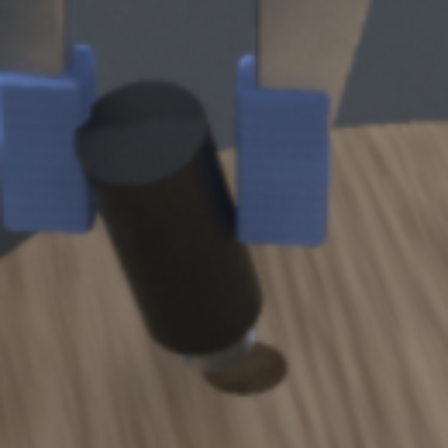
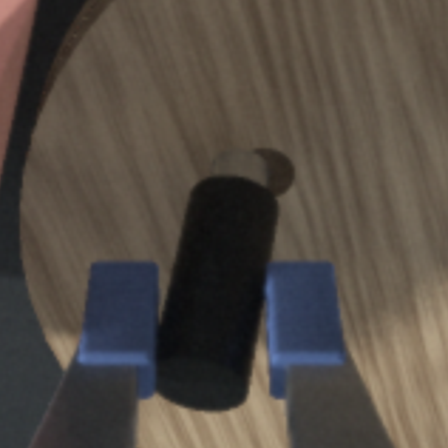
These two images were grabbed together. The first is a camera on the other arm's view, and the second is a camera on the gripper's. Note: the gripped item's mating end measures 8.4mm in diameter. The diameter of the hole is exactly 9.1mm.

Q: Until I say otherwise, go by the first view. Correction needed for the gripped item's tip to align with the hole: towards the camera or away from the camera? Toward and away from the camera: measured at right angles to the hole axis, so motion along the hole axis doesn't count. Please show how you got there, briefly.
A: The first view: leading end at (216, 342), hole at (244, 367)
The second view: leading end at (241, 167), hole at (263, 174)
Let g be the gap along the axis, d the offset away from the first view's camera, and s the offset to the right in the first view
s ≈ -3.0 mm
In the first view it looks 2.7 mm out along the axis: 0.76 g + 0.65 d + 0.01 s = 2.7
In the second view it looks -1.2 mm out along the axis: 0.57 g - 0.82 d - 0.02 s = -1.2
Solving: g = 1.4 mm, d = 2.5 mm
So: Towards

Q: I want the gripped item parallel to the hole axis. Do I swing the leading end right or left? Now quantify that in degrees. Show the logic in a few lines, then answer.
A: Leading end at (216, 342)
30 mm back along its center line: (152, 164)
If it were straight, that would be at (214, 105)
The difference has a component of 61.5 px left
At about 10.48 px/mm, that's 61.5 / 10.48 = 5.9 mm
Its rear end leans asin(5.9 / 30) = 11° that way, so its leading end points right
So: Left, 11 deg

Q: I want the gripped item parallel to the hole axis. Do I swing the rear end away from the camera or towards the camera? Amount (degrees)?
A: Away, 15 deg

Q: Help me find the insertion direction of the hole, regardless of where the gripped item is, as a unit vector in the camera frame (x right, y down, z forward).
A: [-0.08, 0.80, 0.60]

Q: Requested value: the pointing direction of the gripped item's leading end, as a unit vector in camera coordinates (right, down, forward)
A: [0.09, 0.60, 0.80]

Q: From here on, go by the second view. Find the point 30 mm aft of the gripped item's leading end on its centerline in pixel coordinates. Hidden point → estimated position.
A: (204, 351)

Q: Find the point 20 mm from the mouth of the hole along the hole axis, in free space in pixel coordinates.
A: (269, 263)

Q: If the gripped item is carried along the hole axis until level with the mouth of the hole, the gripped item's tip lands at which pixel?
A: (241, 161)

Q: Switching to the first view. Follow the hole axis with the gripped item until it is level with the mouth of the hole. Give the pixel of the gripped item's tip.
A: (216, 352)

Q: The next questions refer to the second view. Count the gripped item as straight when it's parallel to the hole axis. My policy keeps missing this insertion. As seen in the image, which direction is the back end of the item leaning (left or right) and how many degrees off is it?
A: Left, 11 degrees

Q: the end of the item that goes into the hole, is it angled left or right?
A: right

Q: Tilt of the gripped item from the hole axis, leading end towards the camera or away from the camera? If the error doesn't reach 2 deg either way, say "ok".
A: Towards

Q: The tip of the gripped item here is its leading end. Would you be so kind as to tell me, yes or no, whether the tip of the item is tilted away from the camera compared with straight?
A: No
